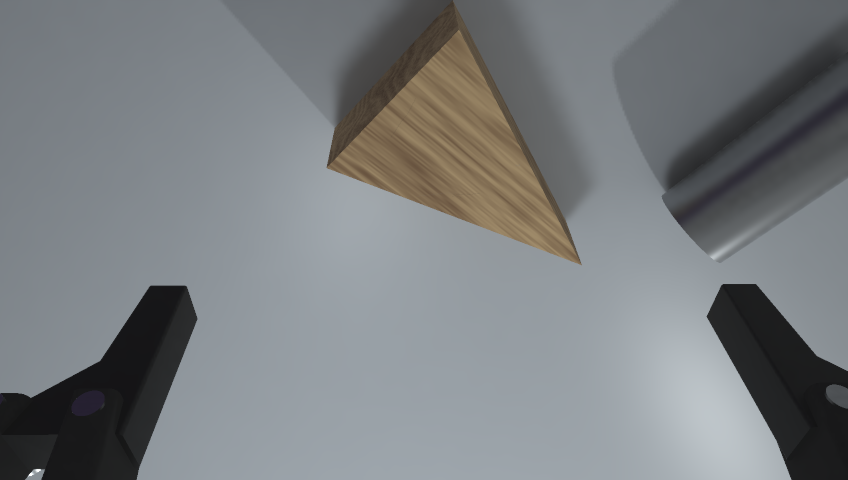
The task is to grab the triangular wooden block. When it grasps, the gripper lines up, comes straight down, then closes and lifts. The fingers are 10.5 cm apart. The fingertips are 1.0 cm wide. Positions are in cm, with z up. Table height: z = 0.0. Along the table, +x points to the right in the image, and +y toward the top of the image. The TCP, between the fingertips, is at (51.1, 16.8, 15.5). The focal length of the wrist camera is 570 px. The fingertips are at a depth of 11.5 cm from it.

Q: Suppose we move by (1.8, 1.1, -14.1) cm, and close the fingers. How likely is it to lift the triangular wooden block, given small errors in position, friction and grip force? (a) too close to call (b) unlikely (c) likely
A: a

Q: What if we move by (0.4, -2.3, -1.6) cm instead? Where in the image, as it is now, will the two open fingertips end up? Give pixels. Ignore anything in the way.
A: (252, 321) and (673, 319)

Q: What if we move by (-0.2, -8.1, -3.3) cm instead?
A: (276, 405) and (589, 402)
